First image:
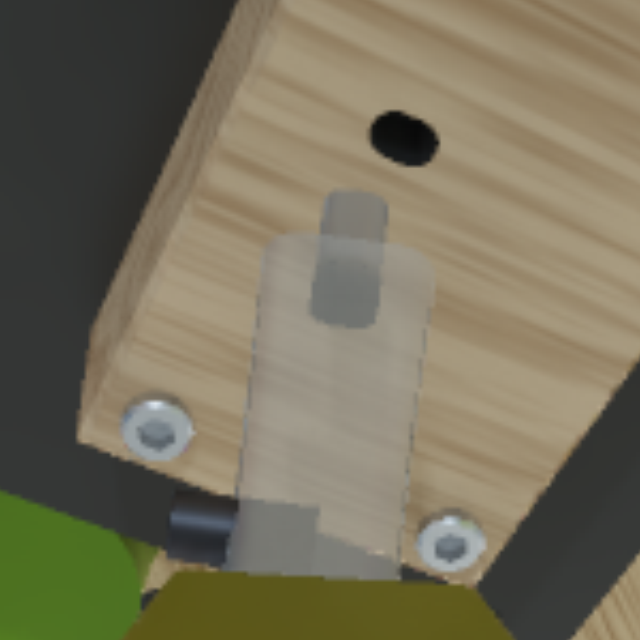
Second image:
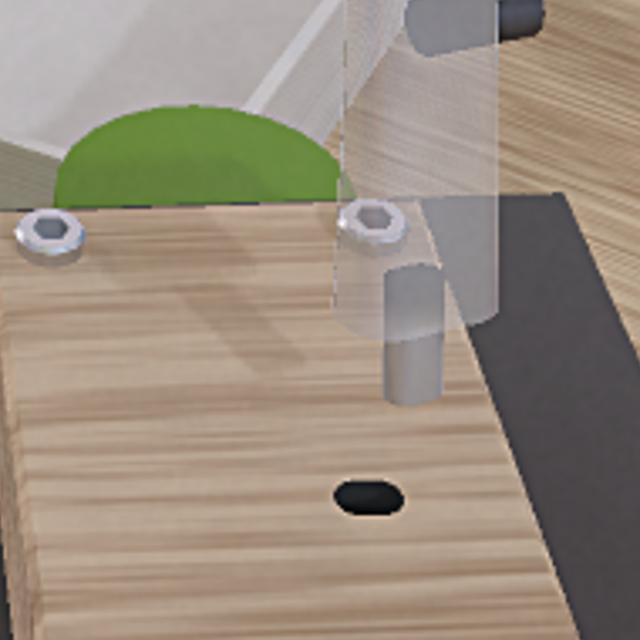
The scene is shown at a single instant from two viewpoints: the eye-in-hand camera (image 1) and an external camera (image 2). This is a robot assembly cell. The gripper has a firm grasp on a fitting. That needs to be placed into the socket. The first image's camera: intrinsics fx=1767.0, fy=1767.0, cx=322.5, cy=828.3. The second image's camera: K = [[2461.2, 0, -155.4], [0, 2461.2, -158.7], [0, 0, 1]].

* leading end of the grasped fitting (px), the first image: (356, 206)
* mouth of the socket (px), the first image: (403, 139)
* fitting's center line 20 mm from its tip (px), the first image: (329, 423)
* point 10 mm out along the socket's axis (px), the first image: (408, 209)
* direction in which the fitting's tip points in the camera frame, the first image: [0.10, -0.88, 0.46]
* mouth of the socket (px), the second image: (368, 497)
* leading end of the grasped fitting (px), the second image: (412, 395)
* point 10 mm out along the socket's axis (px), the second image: (380, 400)
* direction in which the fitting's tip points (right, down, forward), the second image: [0.04, 0.96, 0.26]
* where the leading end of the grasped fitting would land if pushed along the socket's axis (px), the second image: (401, 475)
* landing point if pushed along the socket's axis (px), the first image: (354, 147)

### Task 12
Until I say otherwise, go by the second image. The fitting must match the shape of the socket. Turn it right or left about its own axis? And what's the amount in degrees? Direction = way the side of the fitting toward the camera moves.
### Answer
21° left

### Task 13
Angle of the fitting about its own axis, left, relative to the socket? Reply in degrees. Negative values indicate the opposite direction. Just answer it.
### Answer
-21

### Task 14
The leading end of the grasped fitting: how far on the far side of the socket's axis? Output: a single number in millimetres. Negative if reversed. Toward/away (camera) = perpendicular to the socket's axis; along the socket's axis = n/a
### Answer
3.0

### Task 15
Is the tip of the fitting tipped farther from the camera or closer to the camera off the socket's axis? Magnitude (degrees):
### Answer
14° closer

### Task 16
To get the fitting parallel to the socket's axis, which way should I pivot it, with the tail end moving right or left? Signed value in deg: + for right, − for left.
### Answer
5

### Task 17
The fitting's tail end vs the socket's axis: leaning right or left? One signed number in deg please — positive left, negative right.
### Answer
5
